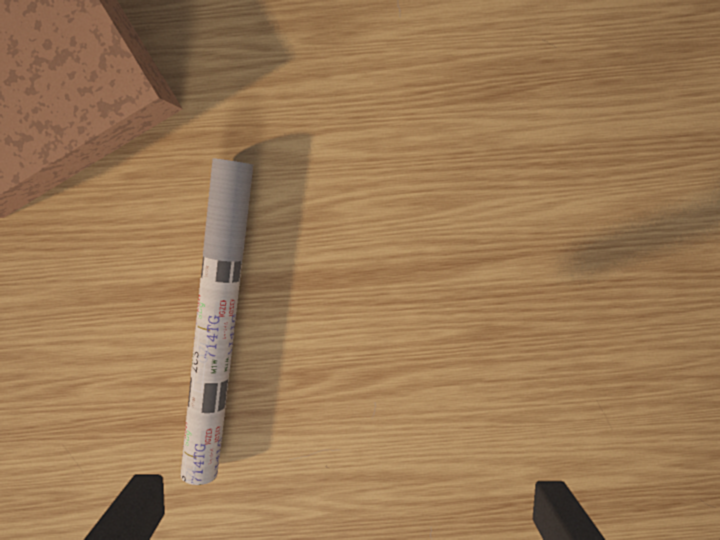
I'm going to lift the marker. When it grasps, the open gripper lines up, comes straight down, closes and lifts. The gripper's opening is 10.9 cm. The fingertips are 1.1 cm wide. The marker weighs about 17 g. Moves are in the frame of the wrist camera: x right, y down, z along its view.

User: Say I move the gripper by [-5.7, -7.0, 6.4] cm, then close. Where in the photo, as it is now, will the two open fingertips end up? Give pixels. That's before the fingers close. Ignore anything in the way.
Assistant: [90, 261] and [347, 267]

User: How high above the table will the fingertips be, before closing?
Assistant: 0.6 cm

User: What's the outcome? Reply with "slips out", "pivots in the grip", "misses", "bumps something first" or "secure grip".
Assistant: secure grip

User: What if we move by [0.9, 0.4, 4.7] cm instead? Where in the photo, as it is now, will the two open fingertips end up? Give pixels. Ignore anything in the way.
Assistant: [236, 451] and [515, 456]

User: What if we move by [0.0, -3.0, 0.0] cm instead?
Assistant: [164, 393] and [533, 400]

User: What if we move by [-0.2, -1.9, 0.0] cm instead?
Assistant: [157, 429] and [526, 435]

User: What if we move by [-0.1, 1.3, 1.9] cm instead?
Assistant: [183, 508] and [509, 513]
